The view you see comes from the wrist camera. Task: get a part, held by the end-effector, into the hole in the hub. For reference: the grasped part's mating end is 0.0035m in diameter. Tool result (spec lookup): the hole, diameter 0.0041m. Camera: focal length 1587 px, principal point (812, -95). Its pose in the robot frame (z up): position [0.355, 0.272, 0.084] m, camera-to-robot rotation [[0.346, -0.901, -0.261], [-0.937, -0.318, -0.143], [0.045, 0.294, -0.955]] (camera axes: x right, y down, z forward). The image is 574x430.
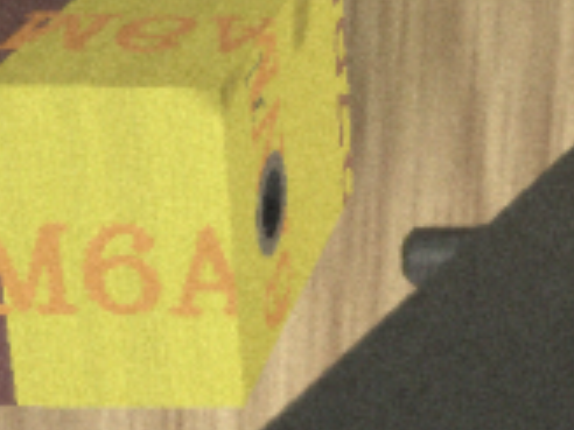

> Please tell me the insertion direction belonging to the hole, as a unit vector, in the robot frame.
[-0.31, 0.95, 0.00]
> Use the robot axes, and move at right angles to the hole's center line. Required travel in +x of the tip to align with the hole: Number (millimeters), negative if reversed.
+2.7
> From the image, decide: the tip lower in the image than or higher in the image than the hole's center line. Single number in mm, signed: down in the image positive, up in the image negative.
+3.0
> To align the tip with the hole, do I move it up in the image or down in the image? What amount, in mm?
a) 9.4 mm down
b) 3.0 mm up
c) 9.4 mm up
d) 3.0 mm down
b
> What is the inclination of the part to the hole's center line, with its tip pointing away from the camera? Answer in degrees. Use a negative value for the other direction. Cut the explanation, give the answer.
+4
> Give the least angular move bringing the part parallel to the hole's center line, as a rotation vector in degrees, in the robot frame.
[2, 1, -4]
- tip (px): (406, 256)
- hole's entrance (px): (271, 203)
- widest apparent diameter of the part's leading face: 42 px
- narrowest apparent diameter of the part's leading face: 11 px
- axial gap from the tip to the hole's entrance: 8.0 mm
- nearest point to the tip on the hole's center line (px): (407, 205)
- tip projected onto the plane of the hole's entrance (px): (269, 254)
